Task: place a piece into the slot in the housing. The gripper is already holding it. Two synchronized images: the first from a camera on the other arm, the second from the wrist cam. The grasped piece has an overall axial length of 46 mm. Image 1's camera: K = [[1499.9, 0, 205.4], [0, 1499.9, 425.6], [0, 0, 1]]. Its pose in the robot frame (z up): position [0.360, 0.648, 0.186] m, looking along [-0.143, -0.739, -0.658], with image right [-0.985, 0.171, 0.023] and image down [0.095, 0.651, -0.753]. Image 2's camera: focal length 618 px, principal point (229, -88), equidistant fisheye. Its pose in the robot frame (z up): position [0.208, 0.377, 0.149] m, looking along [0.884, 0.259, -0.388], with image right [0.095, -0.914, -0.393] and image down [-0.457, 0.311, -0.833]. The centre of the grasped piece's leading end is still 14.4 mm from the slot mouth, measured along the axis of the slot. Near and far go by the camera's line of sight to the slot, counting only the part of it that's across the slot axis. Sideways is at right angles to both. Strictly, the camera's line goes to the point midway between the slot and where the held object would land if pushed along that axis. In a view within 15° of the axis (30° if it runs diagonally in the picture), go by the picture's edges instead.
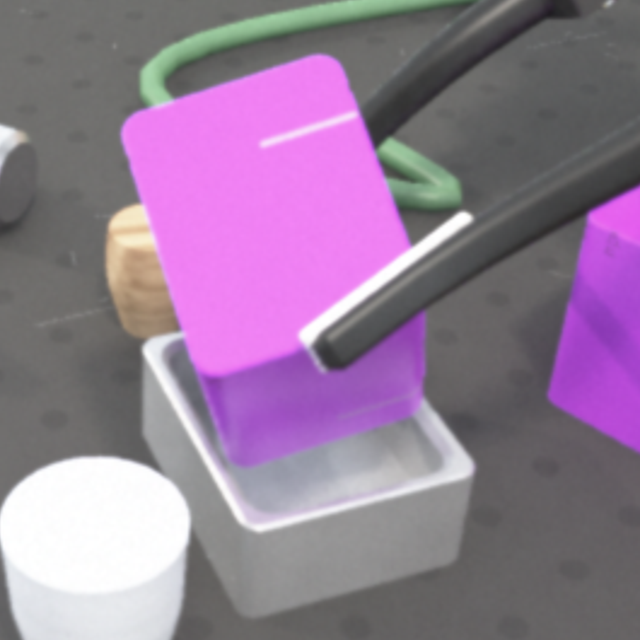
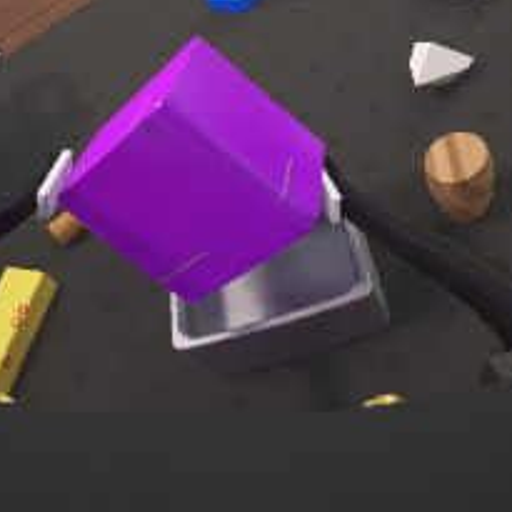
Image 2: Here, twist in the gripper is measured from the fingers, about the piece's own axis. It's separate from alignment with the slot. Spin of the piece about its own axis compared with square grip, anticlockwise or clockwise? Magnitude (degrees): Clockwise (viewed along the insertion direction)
20° clockwise
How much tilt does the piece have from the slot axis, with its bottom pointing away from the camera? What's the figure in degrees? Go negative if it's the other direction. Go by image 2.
-27
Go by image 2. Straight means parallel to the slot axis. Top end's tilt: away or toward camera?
away
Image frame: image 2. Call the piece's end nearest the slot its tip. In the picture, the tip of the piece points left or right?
right
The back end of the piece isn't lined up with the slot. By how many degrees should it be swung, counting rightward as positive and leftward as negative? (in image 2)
+15°
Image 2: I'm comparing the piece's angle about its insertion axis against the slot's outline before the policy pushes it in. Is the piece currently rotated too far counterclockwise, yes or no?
No.
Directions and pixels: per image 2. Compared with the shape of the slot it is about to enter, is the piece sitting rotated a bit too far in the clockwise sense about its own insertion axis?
Yes
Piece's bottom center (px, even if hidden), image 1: (290, 325)
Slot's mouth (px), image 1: (302, 402)
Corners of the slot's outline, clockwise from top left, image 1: (162, 346), (338, 308), (454, 462), (259, 513)
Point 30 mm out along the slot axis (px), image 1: (313, 271)
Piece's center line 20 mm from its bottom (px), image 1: (281, 280)
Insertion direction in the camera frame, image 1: [-0.02, 0.75, 0.66]
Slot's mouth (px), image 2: (259, 260)
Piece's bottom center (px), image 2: (258, 225)
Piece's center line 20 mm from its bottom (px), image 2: (202, 181)
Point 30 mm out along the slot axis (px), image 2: (216, 202)
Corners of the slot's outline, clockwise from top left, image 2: (178, 234), (328, 183), (357, 286), (183, 337)
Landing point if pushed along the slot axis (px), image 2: (277, 251)
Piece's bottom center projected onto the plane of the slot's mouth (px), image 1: (285, 386)
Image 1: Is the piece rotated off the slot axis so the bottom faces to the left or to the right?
Right
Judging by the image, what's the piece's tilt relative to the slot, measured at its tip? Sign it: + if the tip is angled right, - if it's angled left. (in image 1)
6°
